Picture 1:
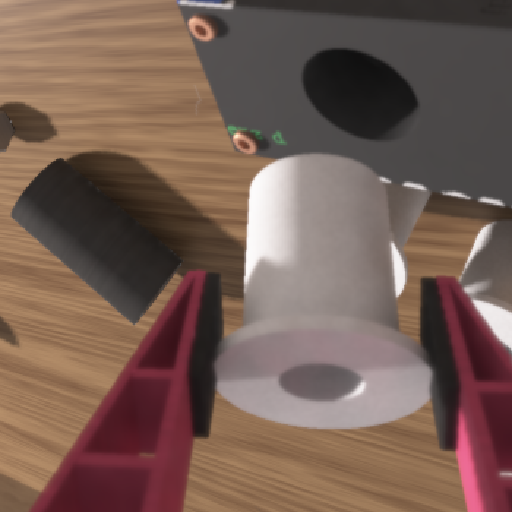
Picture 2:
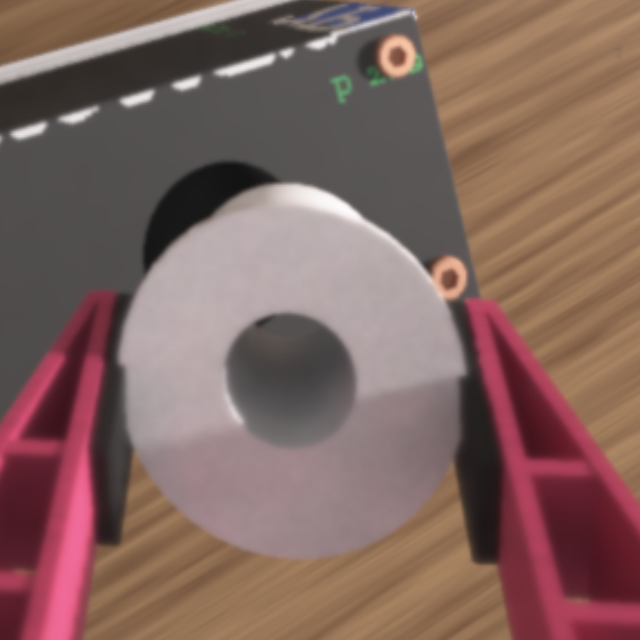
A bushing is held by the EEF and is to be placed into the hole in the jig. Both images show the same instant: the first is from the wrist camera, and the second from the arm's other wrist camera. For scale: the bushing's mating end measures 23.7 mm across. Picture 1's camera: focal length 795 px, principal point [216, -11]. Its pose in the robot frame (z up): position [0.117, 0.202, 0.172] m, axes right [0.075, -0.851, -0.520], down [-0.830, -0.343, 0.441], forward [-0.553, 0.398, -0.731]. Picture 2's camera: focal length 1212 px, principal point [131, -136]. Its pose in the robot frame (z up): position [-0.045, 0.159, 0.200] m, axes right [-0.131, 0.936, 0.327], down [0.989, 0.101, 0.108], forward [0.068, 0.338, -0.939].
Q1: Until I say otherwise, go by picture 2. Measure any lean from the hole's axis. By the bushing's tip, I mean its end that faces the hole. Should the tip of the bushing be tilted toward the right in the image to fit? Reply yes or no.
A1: no
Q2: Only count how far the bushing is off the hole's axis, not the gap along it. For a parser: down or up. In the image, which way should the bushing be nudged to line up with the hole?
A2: down
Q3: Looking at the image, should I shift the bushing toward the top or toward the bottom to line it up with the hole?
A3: Shift it toward the bottom of the image.
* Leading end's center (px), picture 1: [317, 196]
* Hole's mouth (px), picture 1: [358, 96]
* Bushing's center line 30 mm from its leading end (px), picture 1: [321, 368]
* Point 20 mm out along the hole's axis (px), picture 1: [318, 171]
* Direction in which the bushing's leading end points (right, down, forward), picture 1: [0.08, -0.64, 0.76]
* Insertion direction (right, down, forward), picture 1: [0.48, -0.59, 0.65]
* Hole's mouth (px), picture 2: [225, 249]
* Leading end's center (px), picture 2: [287, 285]
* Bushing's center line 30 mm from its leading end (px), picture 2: [289, 372]
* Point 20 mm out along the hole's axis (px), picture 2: [286, 289]
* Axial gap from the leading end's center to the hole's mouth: 23.7 mm
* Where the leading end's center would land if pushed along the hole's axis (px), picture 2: [215, 237]
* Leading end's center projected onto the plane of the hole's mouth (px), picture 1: [365, 104]
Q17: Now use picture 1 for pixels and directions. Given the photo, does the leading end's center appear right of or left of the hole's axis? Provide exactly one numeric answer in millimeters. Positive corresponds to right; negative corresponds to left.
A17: +1.9
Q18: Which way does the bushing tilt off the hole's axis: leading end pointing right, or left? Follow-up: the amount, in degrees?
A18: Left, 23°
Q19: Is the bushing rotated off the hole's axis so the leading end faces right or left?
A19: Left
